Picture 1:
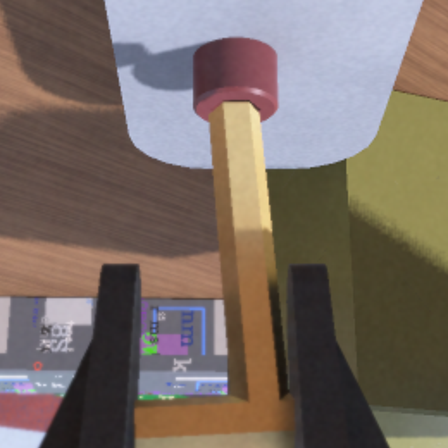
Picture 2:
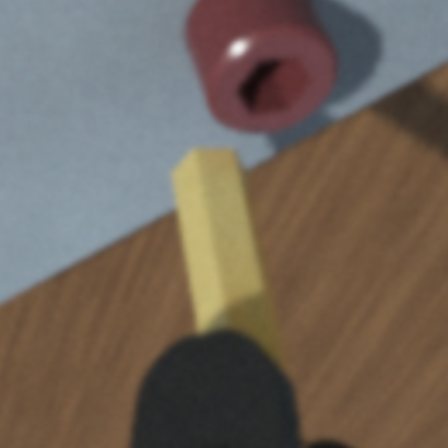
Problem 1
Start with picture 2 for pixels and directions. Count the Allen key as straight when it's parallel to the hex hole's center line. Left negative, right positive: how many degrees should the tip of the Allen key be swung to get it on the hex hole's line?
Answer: -5.7°
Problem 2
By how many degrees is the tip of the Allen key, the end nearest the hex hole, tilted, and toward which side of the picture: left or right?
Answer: 5.7° to the right
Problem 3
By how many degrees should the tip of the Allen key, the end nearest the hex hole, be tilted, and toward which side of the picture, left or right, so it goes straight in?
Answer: 5.7° to the left
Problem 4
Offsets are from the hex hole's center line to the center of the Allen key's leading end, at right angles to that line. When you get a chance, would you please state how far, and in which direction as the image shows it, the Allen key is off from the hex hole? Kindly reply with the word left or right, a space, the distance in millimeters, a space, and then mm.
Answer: left 6 mm
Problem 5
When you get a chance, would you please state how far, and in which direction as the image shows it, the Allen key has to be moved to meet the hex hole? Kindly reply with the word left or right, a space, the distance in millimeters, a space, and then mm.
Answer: right 6 mm
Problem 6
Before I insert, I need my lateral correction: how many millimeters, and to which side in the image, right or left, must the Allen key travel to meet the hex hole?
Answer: 6 mm, right
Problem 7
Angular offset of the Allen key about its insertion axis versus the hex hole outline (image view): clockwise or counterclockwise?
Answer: clockwise
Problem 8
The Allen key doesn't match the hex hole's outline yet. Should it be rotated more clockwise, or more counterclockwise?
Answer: It should be rotated more counterclockwise.
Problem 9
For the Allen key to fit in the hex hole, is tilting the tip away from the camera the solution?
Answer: No
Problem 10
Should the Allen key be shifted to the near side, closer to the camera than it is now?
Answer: Yes
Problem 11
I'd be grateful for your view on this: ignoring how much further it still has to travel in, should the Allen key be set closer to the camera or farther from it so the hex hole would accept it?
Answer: closer
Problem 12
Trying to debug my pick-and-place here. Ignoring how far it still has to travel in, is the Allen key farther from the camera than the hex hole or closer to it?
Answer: Farther
